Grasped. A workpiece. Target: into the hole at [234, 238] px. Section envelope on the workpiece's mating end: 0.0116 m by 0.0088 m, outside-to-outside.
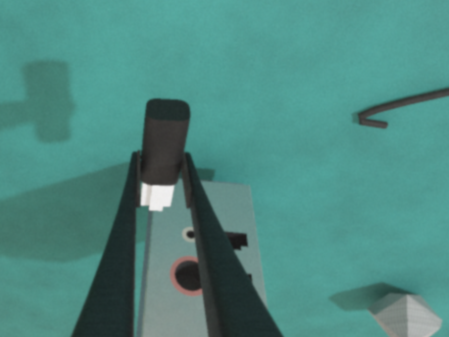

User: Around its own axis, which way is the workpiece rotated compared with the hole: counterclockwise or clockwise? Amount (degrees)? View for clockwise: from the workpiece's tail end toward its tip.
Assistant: Counterclockwise, 5.2°
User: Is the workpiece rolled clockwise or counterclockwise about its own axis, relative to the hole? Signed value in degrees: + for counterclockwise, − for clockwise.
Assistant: 5.2
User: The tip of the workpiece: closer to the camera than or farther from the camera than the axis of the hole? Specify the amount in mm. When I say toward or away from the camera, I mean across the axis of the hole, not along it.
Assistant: Closer, 14.0 mm
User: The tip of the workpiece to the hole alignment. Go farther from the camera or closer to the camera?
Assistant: Farther
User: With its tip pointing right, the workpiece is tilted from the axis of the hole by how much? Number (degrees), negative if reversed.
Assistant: -2.2
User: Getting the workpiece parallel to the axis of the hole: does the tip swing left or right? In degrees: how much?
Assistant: Right, 2.2°
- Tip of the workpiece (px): [155, 199]
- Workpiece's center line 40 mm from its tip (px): [165, 125]
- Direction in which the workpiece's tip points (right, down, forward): [-0.06, 0.74, 0.67]
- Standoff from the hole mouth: 33.5 mm
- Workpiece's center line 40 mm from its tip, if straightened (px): [161, 126]
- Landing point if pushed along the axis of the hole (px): [151, 244]
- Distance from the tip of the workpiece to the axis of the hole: 39.0 mm
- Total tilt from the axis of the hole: 2.3°
